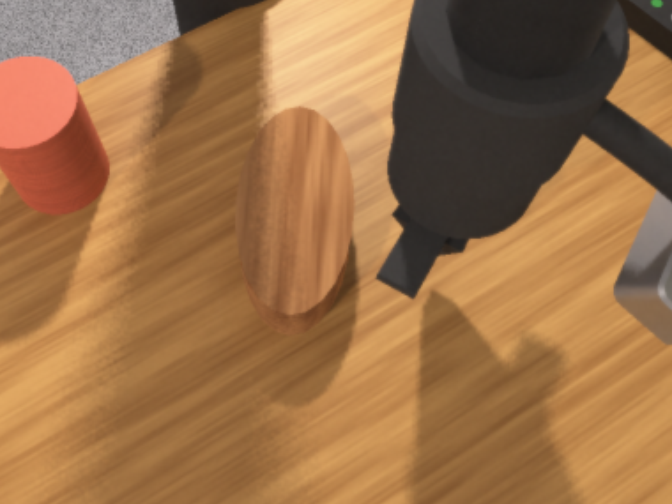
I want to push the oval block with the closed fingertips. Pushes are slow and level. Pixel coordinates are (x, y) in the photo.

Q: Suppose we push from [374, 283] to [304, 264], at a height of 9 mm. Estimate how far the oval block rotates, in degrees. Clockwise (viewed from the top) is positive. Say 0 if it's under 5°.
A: 23
